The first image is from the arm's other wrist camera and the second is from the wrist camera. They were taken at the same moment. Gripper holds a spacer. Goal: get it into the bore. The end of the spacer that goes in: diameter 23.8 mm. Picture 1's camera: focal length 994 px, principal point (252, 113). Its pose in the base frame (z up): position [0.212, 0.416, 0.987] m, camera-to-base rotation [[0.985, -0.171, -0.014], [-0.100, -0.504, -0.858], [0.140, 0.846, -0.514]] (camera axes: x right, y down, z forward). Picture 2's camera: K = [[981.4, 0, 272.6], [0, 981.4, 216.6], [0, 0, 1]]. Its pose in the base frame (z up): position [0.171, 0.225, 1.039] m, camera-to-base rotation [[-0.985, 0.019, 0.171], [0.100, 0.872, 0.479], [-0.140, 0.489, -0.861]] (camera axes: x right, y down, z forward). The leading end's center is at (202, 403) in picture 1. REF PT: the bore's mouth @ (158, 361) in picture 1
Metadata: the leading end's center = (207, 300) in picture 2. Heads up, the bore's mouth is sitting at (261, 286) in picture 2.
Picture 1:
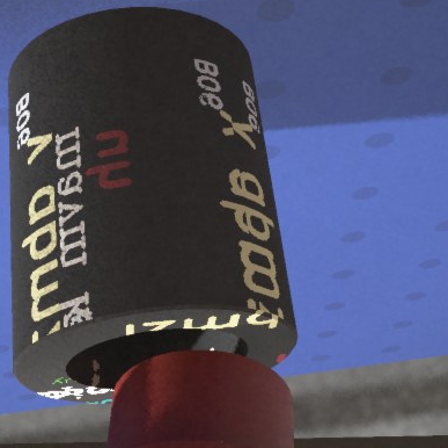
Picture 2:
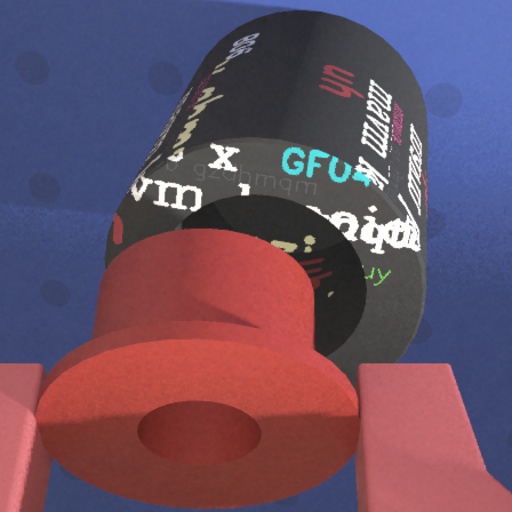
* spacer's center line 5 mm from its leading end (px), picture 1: (201, 437)
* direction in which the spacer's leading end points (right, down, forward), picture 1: [0.00, -0.66, 0.75]
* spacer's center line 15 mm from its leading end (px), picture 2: (200, 417)
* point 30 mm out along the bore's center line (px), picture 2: (212, 469)
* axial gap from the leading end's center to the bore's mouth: 5.9 mm
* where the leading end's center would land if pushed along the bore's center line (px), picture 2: (217, 271)
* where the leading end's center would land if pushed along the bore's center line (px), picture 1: (197, 359)
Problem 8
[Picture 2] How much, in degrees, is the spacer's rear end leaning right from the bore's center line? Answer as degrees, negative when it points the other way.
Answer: 12
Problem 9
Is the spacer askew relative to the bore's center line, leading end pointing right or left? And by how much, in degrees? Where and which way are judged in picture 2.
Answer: left, 12°
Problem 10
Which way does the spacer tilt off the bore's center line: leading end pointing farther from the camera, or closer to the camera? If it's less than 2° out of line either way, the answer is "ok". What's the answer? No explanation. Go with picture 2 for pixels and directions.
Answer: closer
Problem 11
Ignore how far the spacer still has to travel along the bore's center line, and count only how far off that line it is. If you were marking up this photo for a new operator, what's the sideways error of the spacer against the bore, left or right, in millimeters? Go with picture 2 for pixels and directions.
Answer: Left, 5.5 mm
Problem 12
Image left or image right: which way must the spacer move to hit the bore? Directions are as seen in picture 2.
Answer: Image right
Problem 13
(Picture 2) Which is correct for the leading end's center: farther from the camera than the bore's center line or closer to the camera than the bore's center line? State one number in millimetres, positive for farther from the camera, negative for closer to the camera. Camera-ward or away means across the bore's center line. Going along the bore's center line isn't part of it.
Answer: -0.2
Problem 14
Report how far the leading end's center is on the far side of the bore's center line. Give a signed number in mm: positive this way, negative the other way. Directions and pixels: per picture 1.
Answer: 1.4
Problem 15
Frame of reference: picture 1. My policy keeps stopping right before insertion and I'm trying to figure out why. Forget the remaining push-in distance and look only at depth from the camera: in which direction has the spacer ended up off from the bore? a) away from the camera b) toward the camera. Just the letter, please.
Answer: a
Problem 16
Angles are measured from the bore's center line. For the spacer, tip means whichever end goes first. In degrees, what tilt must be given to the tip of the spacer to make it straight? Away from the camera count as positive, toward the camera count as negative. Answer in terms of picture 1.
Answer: -17°
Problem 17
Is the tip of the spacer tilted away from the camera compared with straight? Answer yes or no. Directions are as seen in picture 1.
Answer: yes
